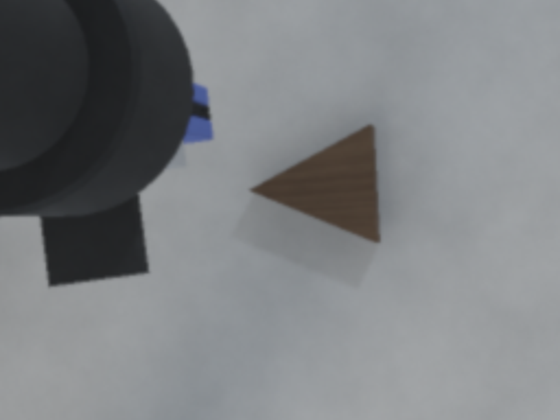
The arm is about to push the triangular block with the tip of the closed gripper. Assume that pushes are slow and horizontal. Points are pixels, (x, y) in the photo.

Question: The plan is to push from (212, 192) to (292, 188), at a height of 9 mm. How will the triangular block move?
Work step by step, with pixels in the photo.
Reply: In the photo, it goes mostly right.
The center of mass is at (334, 186).
The push's line passes through the center of mass.
Pushing right, through the center of mass, slides it with almost no turn.
Answer: It slides along with almost no turn.
